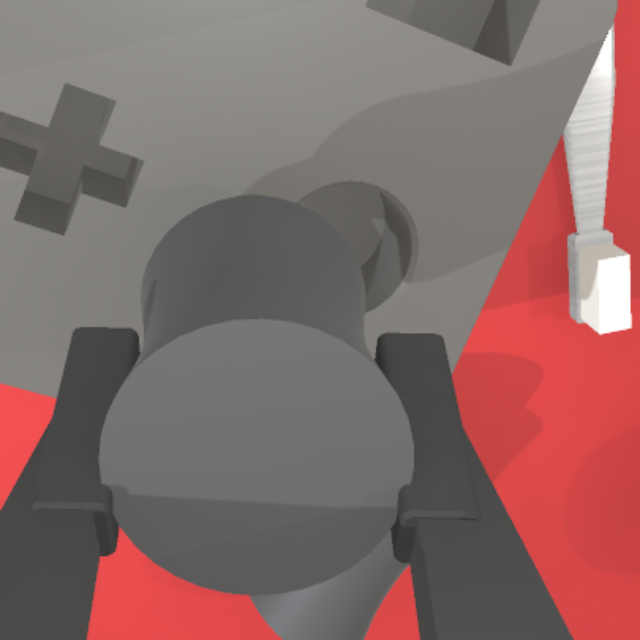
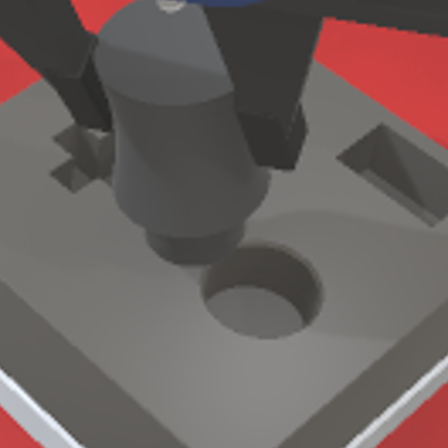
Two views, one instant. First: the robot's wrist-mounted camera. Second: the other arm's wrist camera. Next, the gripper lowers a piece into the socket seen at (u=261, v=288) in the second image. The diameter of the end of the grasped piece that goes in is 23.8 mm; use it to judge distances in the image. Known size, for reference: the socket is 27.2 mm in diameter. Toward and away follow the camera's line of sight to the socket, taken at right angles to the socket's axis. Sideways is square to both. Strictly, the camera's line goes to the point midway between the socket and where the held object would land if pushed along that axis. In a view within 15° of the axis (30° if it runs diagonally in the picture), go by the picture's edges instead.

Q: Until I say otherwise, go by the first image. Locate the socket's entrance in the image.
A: (345, 254)
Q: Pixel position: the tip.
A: (252, 255)
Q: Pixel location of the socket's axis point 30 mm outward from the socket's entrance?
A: (398, 329)
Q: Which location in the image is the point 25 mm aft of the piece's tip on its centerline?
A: (253, 325)
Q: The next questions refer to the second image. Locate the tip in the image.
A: (194, 230)
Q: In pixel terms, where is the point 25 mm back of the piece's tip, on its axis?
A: (189, 154)
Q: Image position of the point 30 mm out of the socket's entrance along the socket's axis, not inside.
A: (282, 204)
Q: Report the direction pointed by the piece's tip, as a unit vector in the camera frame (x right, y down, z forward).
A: [0.15, 0.60, 0.78]
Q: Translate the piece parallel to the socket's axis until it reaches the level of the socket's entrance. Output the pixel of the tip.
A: (191, 248)
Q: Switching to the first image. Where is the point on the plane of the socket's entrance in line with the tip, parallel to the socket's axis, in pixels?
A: (246, 241)
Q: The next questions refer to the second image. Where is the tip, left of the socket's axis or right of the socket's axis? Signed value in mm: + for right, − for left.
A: -17.9
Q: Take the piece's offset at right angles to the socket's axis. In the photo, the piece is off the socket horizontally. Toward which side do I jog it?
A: The right side
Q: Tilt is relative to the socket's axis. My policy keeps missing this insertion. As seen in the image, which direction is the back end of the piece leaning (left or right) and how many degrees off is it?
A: Left, 9 degrees
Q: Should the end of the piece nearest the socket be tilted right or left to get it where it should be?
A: left
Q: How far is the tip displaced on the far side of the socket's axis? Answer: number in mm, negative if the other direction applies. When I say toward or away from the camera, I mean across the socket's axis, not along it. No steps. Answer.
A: 7.8
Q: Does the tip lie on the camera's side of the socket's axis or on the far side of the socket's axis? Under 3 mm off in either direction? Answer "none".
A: far side
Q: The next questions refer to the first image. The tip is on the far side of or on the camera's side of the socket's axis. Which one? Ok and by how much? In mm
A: 12.6 mm to the camera's side
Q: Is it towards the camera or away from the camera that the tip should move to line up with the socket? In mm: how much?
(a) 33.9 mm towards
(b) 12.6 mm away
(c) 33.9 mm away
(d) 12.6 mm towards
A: b
